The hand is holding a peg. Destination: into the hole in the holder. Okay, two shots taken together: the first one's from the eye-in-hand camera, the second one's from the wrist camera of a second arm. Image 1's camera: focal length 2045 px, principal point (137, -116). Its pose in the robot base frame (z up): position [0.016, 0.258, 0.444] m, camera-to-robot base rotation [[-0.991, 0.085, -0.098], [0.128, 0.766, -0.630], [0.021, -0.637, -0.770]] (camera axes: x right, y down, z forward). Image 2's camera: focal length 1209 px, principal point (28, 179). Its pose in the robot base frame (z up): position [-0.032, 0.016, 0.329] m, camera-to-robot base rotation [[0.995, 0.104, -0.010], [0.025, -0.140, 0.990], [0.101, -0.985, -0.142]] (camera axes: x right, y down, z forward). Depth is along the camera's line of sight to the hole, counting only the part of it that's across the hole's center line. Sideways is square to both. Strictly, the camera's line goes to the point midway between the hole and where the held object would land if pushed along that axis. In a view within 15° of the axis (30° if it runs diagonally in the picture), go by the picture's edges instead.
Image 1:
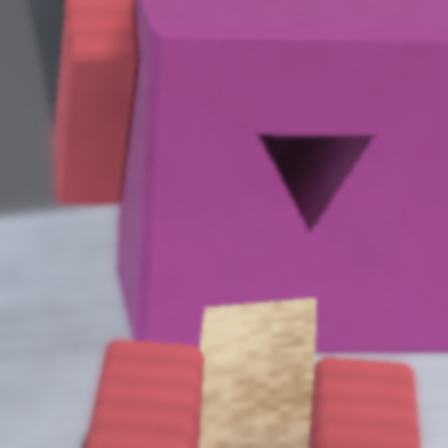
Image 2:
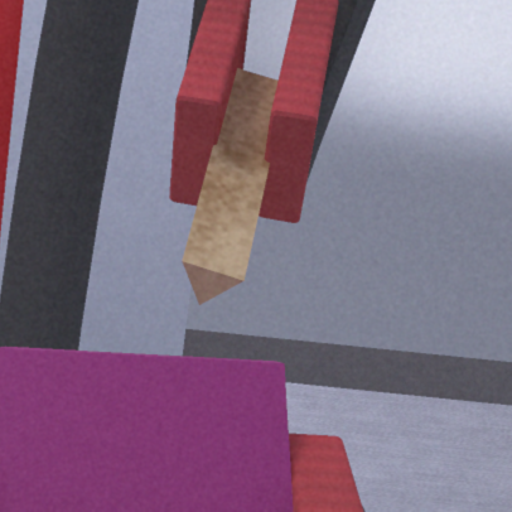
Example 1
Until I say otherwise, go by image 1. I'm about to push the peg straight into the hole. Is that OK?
No. Tilt the peg's tail end 11° right, pivoting on its tip. Twist it 10° clockwise, as seen from its tail end. Move the peg 9.9 mm right and 0.7 mm toward the camera. Then slide it straight in.

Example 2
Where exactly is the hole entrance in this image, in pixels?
(314, 168)

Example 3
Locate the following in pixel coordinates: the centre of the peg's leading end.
(264, 332)

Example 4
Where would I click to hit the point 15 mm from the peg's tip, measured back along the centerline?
(258, 426)

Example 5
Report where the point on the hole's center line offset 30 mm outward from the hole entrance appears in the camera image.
(384, 296)

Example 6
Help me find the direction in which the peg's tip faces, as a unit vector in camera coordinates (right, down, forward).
[0.09, -0.25, 0.96]

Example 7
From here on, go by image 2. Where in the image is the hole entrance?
(142, 412)

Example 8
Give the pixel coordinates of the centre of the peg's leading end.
(208, 282)

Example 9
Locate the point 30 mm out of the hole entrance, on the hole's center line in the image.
(149, 229)

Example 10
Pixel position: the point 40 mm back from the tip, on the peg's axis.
(251, 106)

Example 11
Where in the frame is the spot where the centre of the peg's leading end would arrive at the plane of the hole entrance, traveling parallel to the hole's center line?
(209, 438)

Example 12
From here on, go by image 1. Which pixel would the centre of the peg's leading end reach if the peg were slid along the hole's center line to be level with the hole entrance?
(220, 220)

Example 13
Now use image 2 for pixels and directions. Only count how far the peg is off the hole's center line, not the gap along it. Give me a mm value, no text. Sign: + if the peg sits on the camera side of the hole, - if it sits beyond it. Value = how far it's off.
-5.5
